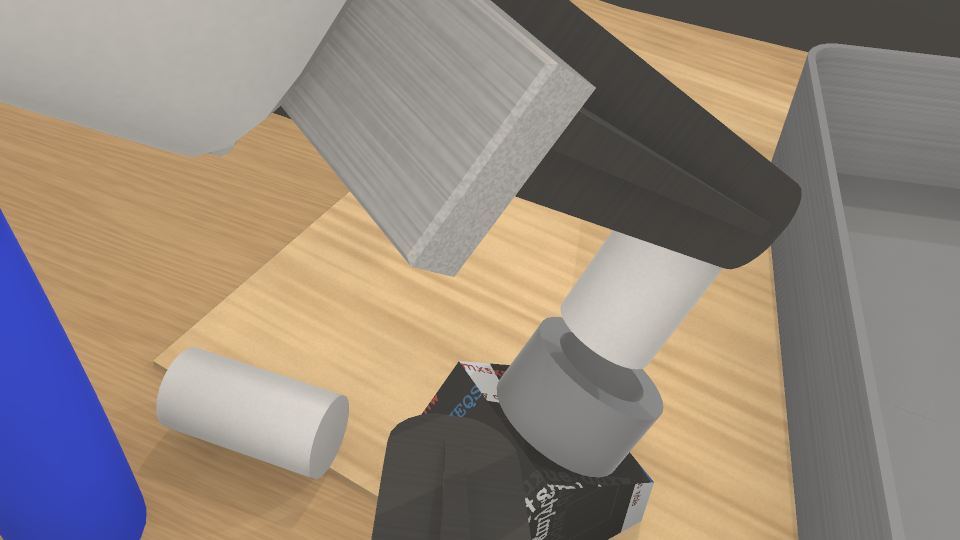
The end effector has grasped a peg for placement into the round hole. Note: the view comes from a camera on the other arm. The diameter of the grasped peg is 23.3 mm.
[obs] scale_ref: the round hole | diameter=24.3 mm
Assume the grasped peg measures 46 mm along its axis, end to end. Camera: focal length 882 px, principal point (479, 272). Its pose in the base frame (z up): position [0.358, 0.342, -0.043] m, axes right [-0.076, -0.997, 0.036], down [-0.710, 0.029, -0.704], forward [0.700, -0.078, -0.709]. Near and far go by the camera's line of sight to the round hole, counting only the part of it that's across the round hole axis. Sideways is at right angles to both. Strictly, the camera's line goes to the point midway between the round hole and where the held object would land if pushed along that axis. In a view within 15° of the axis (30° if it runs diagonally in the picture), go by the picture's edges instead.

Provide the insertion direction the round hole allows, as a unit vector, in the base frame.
[-0.25, 0.51, -0.82]
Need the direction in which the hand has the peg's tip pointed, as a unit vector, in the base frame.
[-0.22, 0.47, -0.85]
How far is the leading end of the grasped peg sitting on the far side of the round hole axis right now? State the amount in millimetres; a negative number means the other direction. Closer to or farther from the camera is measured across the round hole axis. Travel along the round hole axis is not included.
-14
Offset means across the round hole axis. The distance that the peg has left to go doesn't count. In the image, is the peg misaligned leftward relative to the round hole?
Yes
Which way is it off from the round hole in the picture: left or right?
Left
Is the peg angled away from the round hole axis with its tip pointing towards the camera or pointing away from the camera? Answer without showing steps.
Away
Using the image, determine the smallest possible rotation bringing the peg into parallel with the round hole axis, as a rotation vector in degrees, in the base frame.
[3, 2, 0]
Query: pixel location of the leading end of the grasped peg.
(605, 332)
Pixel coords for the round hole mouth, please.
(602, 365)
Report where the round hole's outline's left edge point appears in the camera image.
(562, 334)
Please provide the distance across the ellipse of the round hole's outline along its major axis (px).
102
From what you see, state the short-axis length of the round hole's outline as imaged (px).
37
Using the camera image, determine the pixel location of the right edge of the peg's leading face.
(648, 364)
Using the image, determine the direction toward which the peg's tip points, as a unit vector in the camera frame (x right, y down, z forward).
[-0.48, 0.77, 0.42]
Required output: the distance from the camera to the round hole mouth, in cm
21.6 cm
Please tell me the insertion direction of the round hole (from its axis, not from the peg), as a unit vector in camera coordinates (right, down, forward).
[-0.52, 0.77, 0.37]
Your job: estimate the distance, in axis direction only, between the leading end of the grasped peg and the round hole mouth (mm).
12
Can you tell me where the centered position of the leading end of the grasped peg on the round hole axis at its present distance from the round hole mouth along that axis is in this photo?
(632, 327)
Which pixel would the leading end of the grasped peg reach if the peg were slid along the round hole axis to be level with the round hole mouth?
(573, 373)
